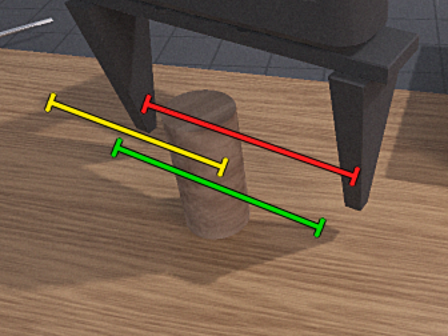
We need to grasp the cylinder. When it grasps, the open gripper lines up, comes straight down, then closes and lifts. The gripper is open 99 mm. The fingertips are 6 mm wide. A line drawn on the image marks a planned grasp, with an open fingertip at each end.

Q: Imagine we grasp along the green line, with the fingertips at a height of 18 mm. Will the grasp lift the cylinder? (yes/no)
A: yes
